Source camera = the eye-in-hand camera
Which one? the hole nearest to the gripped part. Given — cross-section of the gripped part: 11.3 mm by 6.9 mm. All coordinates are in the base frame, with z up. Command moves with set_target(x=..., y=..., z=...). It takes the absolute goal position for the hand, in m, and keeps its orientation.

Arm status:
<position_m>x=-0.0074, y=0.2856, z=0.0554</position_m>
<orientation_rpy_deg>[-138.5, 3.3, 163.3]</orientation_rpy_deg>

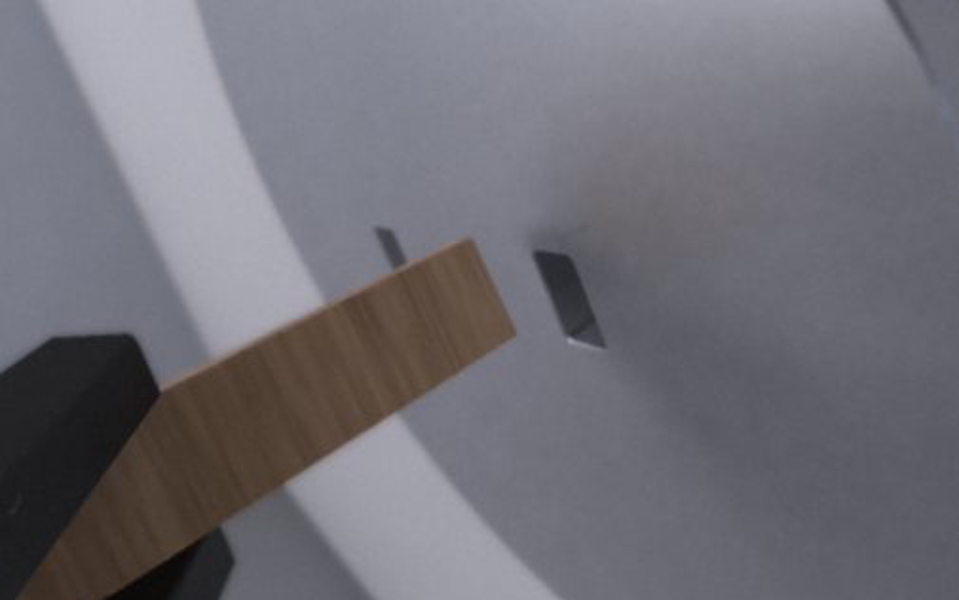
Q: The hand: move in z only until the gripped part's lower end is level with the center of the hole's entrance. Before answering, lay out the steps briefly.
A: Now at x=-0.0074, y=0.2856, z=0.0554
Move by x=0.0000, y=0.0000, z=-0.0074
x: -0.0074 + 0.0000 = -0.0074
y: 0.2856 + 0.0000 = 0.2856
z: 0.0554 - 0.0074 = 0.0480
Answer: set_target(x=-0.0074, y=0.2856, z=0.0480)
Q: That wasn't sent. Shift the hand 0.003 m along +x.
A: set_target(x=-0.0044, y=0.2856, z=0.0554)
